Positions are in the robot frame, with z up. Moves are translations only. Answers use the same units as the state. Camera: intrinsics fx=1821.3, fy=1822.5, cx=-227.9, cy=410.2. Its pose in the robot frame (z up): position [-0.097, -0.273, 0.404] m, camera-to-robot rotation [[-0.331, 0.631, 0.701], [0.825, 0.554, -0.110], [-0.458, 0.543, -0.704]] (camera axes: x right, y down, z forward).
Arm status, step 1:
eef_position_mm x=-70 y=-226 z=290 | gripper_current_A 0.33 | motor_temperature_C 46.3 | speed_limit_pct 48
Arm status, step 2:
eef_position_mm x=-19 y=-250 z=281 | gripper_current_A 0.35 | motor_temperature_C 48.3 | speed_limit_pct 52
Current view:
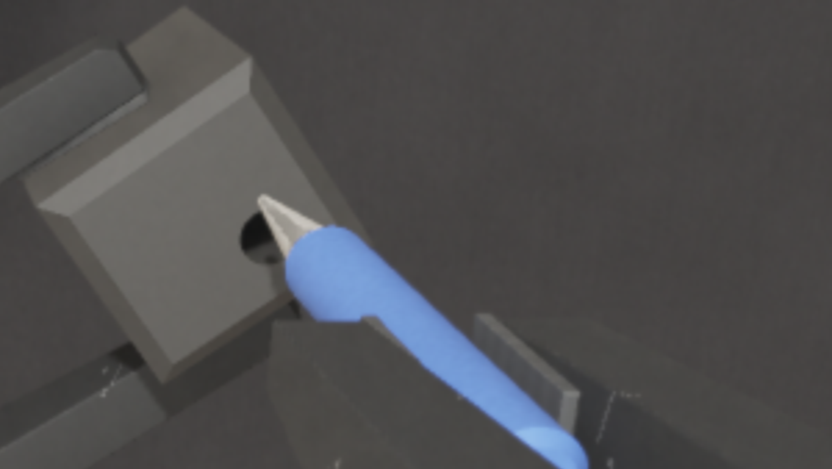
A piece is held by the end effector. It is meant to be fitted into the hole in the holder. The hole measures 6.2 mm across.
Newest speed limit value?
52%

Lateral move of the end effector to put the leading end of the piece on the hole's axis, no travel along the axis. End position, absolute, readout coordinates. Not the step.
x=-15 y=-244 z=281

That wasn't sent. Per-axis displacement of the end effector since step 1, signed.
x=51 y=-24 z=-9
